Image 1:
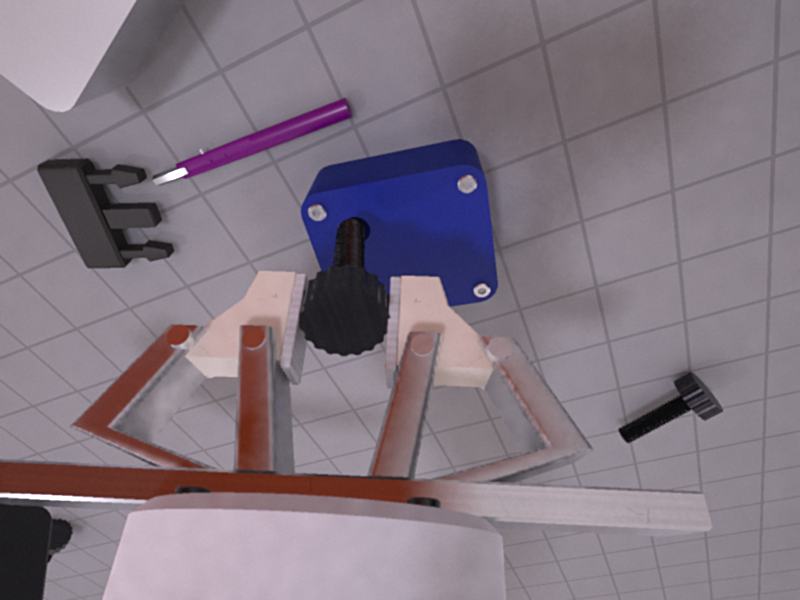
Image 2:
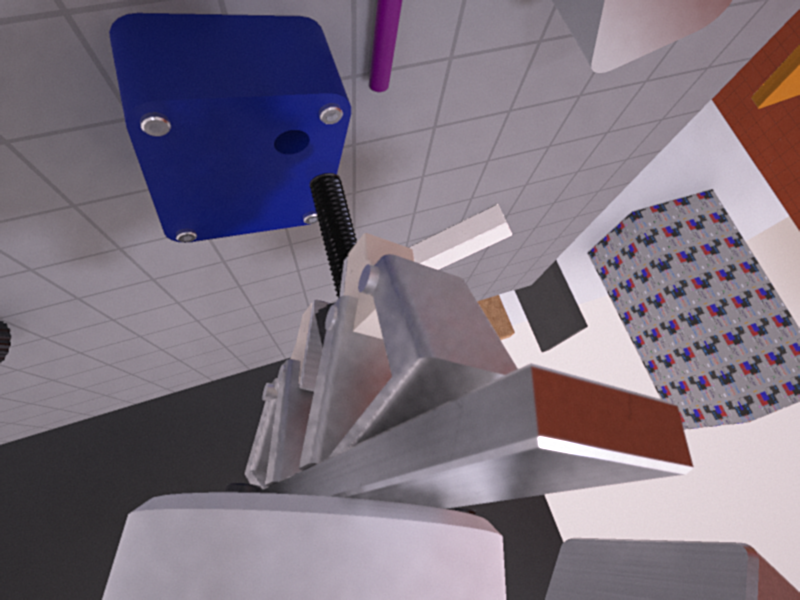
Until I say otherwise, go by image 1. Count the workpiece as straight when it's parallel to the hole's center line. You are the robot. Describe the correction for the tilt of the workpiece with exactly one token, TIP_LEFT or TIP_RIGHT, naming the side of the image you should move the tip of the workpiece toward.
TIP_RIGHT
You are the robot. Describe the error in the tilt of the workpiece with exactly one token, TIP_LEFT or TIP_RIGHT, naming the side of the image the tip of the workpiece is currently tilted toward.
TIP_LEFT
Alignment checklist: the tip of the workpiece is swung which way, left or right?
left
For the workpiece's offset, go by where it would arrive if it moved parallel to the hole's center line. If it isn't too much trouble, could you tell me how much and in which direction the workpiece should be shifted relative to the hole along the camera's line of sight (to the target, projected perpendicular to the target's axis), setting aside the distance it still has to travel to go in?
5.3 mm away from the camera
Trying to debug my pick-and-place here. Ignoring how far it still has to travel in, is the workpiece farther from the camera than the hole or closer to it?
Closer
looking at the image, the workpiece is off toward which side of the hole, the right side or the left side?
the left side
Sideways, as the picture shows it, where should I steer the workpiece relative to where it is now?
Further right
